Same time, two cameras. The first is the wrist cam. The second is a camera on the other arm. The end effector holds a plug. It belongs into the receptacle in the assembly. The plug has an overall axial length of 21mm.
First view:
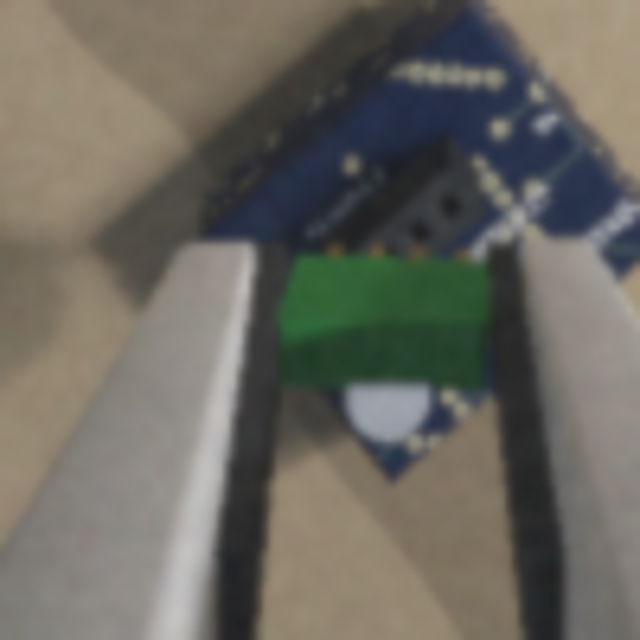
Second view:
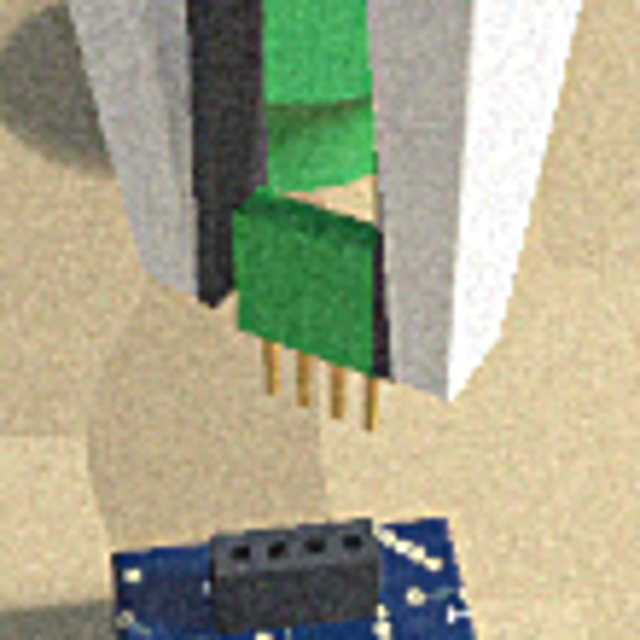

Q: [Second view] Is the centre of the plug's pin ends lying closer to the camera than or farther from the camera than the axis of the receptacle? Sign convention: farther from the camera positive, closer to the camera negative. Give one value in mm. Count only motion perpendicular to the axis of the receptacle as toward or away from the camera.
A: 4.8

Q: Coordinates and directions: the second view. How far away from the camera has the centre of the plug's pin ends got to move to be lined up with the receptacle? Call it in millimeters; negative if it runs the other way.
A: -4.8

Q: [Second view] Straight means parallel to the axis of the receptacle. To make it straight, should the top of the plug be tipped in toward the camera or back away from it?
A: It should be tipped 7 degrees in toward the camera.

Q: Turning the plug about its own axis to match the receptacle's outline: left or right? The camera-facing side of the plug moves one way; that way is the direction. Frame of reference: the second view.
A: Right

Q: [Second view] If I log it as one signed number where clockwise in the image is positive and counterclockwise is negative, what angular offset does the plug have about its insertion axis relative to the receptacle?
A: 39°
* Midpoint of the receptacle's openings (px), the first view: (402, 247)
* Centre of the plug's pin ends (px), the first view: (399, 254)
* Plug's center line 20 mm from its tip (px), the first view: (381, 349)
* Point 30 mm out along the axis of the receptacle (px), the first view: (412, 425)
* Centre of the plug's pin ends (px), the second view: (320, 409)
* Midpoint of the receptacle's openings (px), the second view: (295, 546)
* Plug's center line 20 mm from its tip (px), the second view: (319, 230)
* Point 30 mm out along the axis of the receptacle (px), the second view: (299, 314)
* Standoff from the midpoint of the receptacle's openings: 13.4 mm
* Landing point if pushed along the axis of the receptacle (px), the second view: (317, 508)
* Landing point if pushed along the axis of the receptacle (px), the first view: (395, 187)

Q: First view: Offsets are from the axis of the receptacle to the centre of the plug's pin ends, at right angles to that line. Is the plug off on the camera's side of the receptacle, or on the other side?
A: the camera's side

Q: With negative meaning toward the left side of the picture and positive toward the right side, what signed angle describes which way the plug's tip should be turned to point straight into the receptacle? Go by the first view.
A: -5°
